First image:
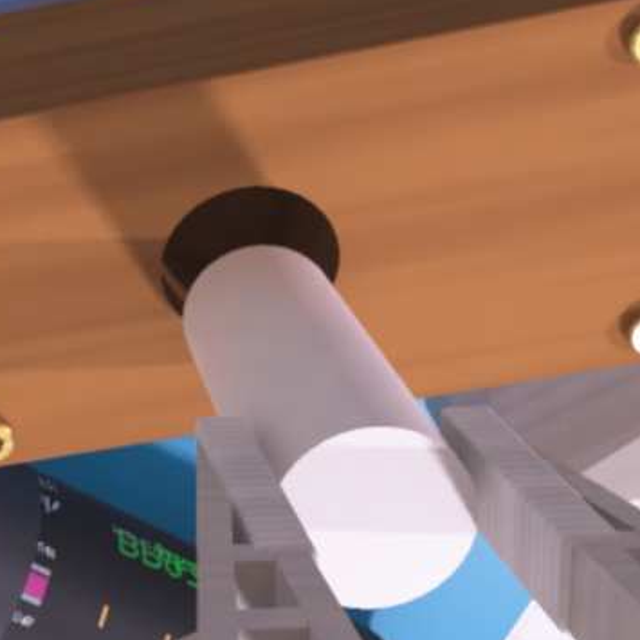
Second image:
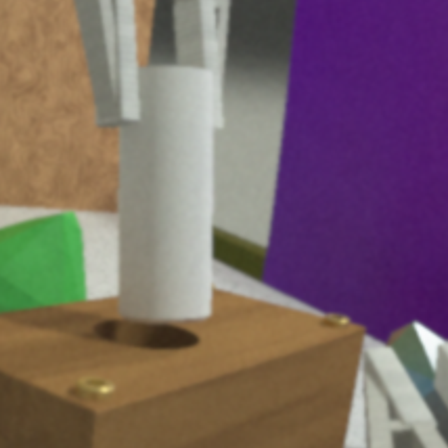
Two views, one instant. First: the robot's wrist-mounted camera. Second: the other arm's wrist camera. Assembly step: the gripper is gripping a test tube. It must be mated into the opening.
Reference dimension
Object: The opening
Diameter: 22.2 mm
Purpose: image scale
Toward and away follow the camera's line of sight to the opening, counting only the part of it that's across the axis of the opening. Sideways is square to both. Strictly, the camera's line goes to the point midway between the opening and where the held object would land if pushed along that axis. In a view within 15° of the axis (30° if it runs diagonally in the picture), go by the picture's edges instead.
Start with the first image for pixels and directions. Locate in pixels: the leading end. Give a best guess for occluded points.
(257, 313)
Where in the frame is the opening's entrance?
(249, 265)
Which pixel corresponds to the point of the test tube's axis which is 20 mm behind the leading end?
(296, 382)
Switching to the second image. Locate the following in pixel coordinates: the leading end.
(164, 317)
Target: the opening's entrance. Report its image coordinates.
(146, 333)
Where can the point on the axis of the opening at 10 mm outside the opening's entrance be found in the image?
(152, 286)
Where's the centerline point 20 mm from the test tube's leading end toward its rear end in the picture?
(165, 218)
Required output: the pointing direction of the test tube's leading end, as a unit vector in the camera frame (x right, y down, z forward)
[-0.01, 1.00, 0.01]
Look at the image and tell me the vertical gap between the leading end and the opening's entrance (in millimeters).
4.5
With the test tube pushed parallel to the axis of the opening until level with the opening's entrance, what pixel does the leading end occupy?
(161, 339)
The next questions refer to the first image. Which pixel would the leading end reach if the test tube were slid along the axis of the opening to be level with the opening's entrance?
(250, 294)
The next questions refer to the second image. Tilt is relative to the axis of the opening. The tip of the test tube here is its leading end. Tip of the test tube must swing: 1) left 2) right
1
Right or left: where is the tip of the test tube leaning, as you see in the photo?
right
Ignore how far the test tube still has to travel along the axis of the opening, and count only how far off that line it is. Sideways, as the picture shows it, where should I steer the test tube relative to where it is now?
Further left
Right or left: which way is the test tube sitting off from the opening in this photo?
right
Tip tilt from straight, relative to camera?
6° toward the camera.
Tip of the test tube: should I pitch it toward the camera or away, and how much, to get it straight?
Away, 6°
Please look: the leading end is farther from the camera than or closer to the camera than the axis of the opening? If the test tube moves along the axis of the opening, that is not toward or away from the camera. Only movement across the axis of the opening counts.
Closer
